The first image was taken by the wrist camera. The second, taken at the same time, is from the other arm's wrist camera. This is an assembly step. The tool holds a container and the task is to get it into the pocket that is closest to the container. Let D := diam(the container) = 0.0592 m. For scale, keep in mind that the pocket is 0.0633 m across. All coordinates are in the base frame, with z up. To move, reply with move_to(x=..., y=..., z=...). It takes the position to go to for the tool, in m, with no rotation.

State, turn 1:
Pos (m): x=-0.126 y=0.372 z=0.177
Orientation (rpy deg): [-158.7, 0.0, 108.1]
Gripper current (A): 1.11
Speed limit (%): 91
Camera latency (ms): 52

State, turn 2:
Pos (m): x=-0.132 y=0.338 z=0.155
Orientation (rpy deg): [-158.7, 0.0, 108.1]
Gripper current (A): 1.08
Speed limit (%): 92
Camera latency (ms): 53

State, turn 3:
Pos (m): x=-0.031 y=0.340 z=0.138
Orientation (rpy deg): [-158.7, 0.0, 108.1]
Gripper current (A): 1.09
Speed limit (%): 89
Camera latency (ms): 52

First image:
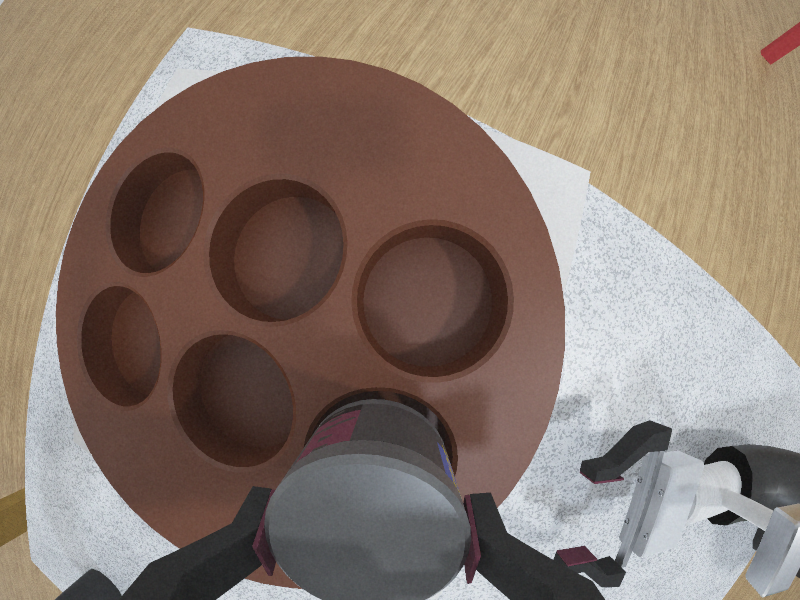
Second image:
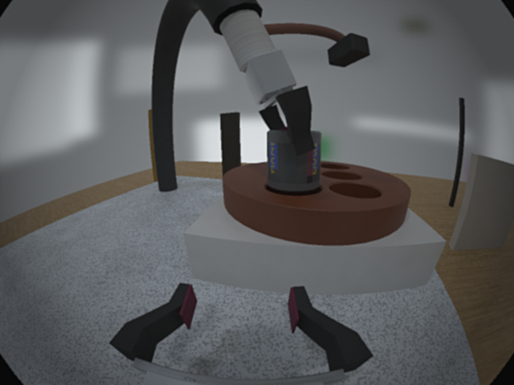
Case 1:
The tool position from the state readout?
x=-0.031 y=0.340 z=0.138
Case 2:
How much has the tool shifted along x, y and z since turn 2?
x=0.101 y=0.002 z=-0.017
